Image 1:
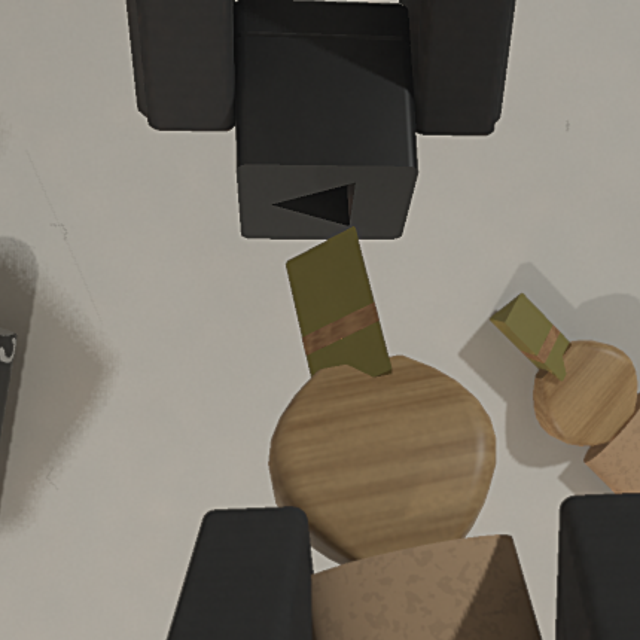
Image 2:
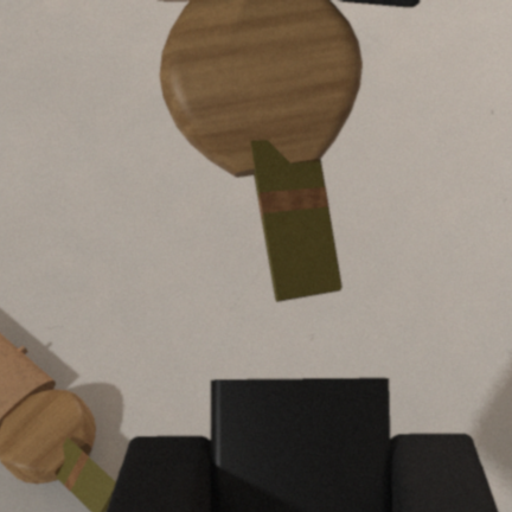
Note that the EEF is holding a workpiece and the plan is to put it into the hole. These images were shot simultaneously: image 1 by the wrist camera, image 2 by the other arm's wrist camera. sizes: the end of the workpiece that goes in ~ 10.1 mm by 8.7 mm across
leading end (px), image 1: (331, 253)
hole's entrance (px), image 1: (325, 205)
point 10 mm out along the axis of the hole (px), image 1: (328, 275)
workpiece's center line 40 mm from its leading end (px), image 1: (406, 556)
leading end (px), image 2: (298, 298)
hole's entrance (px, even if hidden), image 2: (299, 385)
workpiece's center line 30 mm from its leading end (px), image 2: (259, 65)
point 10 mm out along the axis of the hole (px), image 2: (298, 314)
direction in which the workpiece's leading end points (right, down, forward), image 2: [0.17, 0.98, 0.06]
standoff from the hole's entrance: 10.7 mm
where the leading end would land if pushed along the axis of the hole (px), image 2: (299, 380)
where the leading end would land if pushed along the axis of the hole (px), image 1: (328, 174)
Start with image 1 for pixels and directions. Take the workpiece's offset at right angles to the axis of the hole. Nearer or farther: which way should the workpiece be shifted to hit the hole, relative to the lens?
Farther
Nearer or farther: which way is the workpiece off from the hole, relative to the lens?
Nearer
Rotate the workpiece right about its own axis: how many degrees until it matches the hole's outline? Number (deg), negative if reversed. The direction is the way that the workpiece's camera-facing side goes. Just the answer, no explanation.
3
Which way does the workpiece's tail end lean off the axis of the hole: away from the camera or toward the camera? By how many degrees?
toward, 10°
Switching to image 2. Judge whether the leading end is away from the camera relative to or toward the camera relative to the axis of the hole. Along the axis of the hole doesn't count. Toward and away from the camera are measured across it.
toward
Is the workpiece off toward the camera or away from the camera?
toward the camera
